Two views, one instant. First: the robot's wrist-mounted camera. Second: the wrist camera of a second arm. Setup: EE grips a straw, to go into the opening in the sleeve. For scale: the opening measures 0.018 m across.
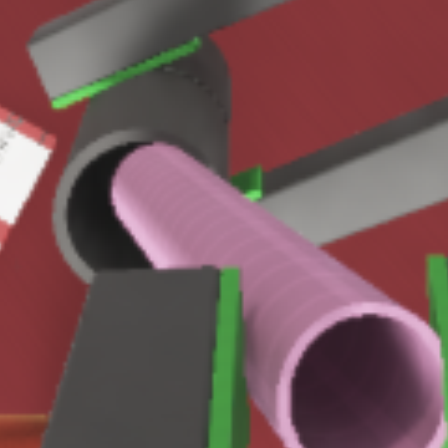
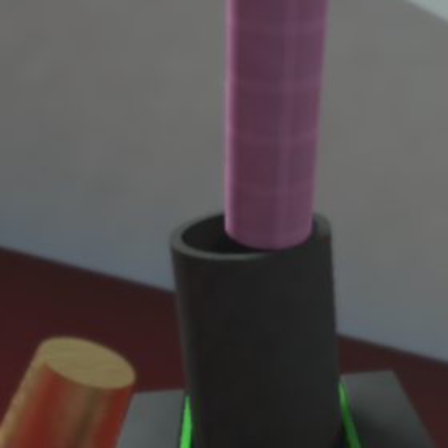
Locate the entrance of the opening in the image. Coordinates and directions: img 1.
[141, 215]

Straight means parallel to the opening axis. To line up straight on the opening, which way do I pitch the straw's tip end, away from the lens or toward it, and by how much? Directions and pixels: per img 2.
Toward the lens, 12.7°

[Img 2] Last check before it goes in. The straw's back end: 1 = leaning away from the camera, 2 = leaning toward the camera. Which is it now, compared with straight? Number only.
2

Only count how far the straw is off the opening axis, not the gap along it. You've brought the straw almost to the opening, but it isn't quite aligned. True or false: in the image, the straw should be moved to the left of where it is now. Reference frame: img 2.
True

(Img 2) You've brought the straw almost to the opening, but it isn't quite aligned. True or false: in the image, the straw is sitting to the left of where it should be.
False

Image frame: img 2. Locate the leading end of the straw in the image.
[268, 225]

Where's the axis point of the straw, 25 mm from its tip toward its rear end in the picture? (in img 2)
[276, 28]

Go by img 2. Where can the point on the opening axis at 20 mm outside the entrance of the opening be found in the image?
[236, 75]

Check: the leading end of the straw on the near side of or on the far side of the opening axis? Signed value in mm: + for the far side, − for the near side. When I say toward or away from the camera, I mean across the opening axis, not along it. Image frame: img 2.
-3.2

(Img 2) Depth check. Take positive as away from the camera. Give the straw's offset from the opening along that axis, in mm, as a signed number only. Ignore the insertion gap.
-3.2

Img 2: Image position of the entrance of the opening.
[249, 230]

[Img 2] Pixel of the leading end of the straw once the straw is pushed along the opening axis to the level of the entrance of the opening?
[269, 236]

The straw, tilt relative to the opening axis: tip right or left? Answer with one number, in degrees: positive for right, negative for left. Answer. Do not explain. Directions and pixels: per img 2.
-5.9

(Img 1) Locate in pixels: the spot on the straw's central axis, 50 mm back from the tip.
[222, 253]

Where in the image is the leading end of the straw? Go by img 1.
[157, 190]

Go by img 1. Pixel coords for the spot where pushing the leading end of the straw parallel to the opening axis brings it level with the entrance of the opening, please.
[158, 186]

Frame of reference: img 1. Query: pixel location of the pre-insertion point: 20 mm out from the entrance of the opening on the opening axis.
[130, 273]
